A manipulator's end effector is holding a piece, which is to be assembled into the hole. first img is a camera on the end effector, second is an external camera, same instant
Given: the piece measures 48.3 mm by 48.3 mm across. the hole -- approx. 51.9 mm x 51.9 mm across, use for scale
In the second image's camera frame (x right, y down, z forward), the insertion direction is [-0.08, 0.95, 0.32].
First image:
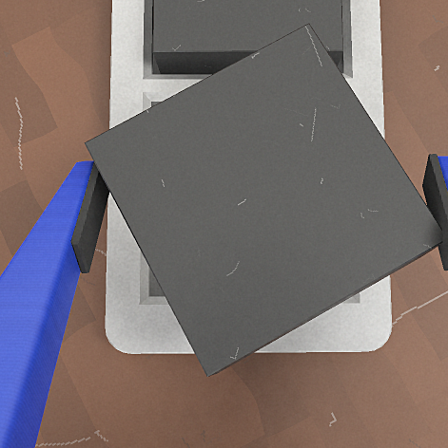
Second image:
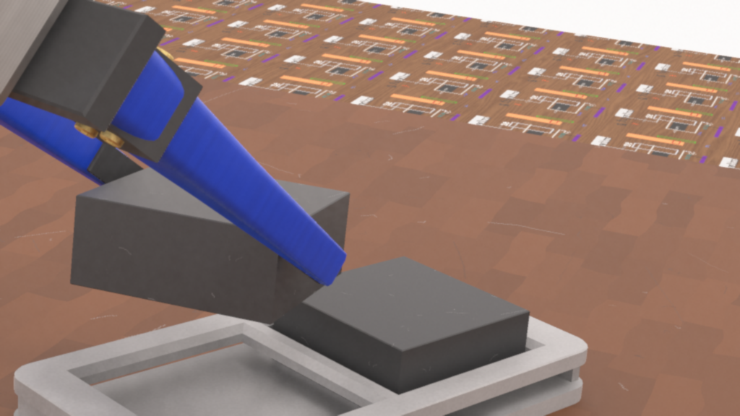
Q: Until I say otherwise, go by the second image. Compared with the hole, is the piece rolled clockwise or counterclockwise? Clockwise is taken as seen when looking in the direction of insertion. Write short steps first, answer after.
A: Across its lower end, its midline runs from (117, 260) to (308, 298)
Matched to the hole, that would run from (150, 252) to (278, 308)
So it's rolled about 29° counterclockwise
Answer: counterclockwise

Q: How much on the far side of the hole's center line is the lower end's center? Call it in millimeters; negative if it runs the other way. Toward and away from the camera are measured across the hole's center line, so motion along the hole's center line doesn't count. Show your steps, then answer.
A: Lower end at (211, 279), hole at (227, 384)
Gap along the axis ≈ 30.4 mm
Pushed straight in, it lands at (204, 396)
Its miss has a component of 13.6 px to the near side
Scale that way ≈ 1.78 px/mm
Offset = 13.6 / 1.78 = 7.6 mm
Answer: -7.6

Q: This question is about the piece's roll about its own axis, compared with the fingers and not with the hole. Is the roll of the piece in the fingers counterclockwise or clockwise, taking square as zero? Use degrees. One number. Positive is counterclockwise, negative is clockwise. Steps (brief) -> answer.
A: Across its lower end, its midline runs from (117, 260) to (308, 298)
Square in the fingers, that would run from (150, 252) to (278, 308)
So it's rolled about 29° counterclockwise
Answer: 29

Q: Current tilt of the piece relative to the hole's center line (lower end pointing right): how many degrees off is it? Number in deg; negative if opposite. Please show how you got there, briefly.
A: Lower end at (211, 279)
10 mm back along its center line: (215, 238)
If it were straight, that would be at (213, 239)
The difference has a component of 1.4 px right
At about 4.33 px/mm, that's 1.4 / 4.33 = 0.3 mm
Its back end leans asin(0.3 / 10) = 2° that way, so its lower end points left
Answer: -2

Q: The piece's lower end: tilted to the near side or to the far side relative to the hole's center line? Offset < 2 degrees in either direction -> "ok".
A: near side

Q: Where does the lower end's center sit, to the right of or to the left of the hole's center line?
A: left

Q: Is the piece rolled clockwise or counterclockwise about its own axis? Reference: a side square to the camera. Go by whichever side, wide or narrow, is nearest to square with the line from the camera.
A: clockwise
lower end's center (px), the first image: (263, 213)
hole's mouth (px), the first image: (249, 195)
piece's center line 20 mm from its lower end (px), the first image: (261, 190)
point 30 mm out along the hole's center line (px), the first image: (250, 172)
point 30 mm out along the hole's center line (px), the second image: (234, 270)
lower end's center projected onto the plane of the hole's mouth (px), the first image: (259, 229)
